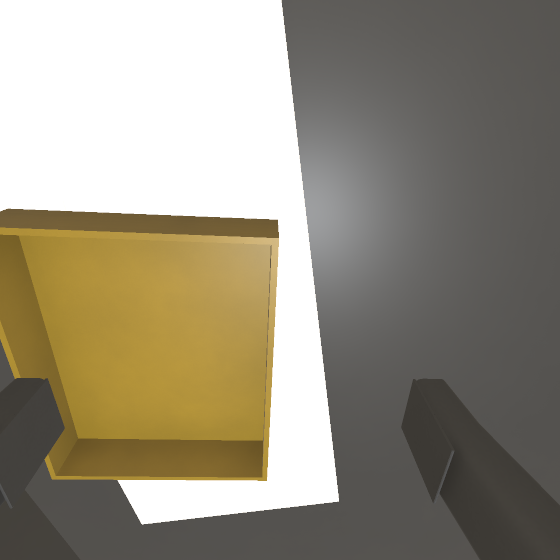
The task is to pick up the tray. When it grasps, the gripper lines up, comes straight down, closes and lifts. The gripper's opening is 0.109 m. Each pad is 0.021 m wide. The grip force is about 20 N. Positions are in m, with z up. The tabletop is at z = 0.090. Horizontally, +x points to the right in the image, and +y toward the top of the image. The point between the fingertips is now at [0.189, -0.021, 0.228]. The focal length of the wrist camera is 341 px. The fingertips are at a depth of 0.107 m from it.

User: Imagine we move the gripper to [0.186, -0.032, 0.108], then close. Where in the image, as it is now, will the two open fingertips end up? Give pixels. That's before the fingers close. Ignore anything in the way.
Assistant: [163, 273] and [332, 275]

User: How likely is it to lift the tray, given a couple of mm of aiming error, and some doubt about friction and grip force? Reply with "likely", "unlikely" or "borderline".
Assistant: likely
